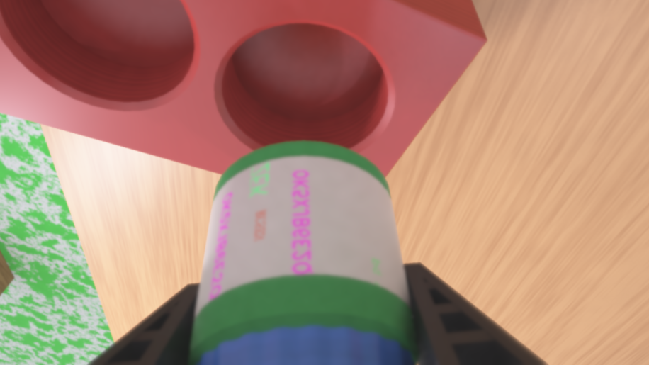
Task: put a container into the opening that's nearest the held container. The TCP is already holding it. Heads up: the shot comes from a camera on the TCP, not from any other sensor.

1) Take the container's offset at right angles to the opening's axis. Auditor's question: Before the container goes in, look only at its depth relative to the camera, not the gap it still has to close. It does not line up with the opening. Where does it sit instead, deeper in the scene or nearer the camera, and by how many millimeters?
Deeper in the scene, 14 mm

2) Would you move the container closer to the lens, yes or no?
Yes

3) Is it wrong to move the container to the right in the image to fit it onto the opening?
Yes

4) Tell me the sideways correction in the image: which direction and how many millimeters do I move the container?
Left, 2 mm

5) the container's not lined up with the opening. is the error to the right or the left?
to the right

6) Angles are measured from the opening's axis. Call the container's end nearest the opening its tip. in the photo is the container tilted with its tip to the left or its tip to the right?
left
